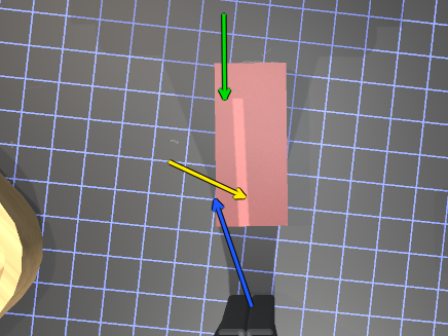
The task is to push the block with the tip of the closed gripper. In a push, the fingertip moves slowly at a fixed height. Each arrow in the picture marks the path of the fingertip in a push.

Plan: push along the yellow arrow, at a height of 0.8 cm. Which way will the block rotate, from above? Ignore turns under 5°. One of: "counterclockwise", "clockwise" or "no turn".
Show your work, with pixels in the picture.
The push goes from (169, 162) to (244, 196).
In the picture, it goes mostly right.
The center of mass is at (253, 142).
The push's line passes below the center of mass.
Pushing right, below the center of mass, turns it counterclockwise.
Answer: counterclockwise
